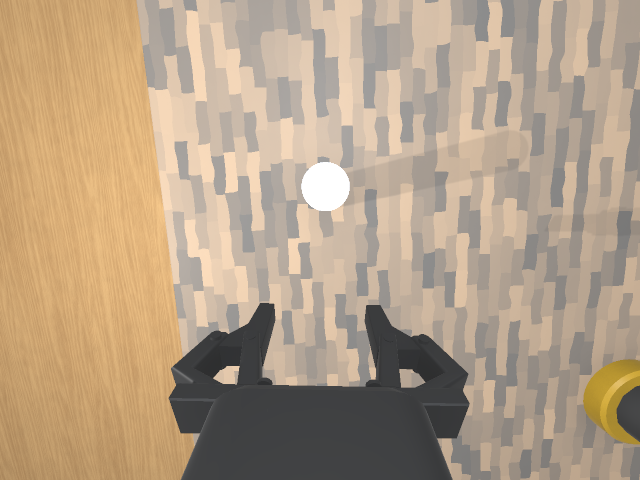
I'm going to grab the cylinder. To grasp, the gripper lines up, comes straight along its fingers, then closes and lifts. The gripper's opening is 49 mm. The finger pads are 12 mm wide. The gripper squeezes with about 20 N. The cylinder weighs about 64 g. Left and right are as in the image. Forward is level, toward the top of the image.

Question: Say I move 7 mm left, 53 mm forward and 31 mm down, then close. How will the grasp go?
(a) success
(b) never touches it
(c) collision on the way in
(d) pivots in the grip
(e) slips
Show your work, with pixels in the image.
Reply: Open fingertips: [270, 212] and [347, 214]
Their height above the table: 97 mm
Way in: clear.
Between the pads: nothing. They close 5 mm short of it.
Answer: b
